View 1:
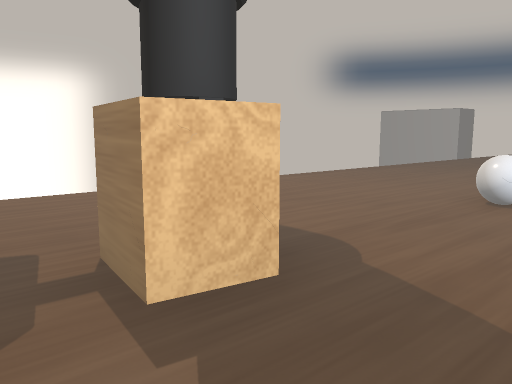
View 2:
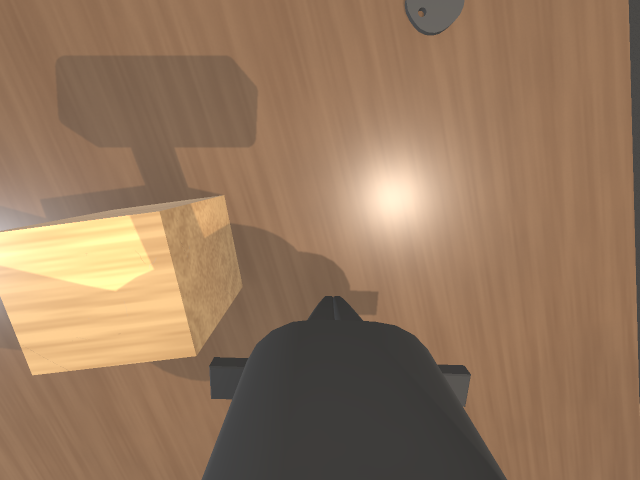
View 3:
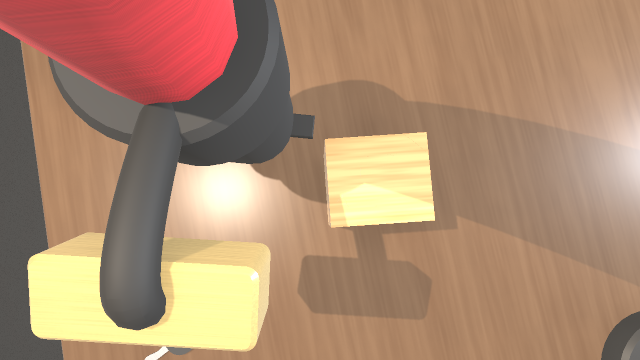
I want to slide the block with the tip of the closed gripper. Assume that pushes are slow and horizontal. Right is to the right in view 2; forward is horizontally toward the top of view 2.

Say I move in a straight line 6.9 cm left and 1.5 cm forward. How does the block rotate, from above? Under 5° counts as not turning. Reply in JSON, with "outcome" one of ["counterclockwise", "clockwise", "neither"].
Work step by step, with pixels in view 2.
The push goes from (332, 308) to (207, 283).
In view 2, it goes mostly left.
The center of mass is at (146, 268). Projected to the push's height, it's at (167, 256).
The push's line passes below the center of mass.
Pushing left, below the center of mass, turns it clockwise.
Answer: {"outcome": "clockwise"}
